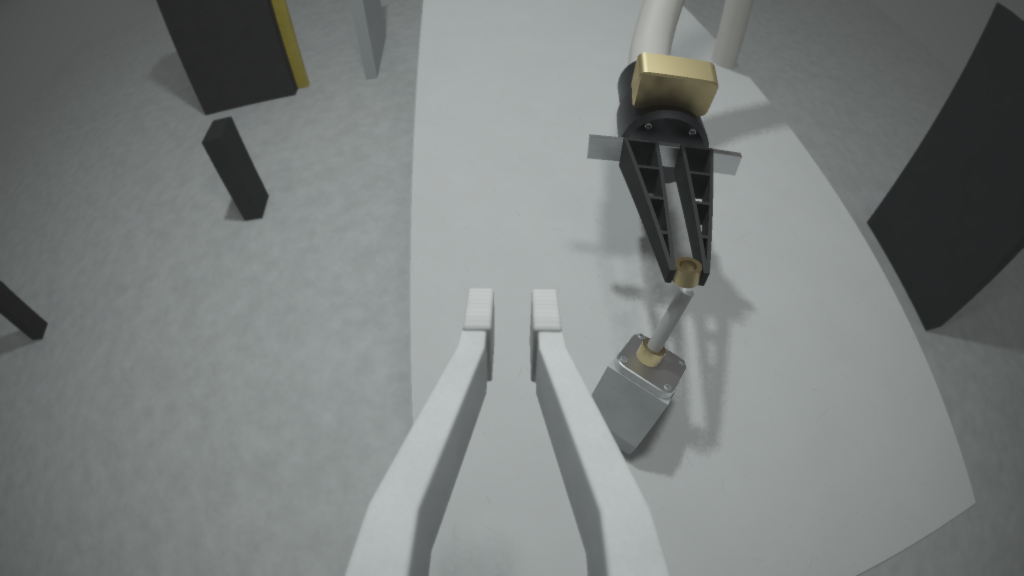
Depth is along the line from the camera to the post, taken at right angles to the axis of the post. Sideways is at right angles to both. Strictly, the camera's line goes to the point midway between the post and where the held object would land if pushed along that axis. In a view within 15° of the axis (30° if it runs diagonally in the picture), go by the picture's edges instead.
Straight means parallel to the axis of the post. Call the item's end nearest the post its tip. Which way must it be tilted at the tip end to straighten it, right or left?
left

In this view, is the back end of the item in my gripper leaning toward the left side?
Yes

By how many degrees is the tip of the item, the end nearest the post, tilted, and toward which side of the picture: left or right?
13° to the right

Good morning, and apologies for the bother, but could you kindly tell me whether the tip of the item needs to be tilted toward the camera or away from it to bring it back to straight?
Toward

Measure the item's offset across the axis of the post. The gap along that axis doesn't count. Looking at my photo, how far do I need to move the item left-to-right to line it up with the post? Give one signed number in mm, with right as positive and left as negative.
+4.1 mm

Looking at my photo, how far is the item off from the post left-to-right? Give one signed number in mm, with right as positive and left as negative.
-4.1 mm
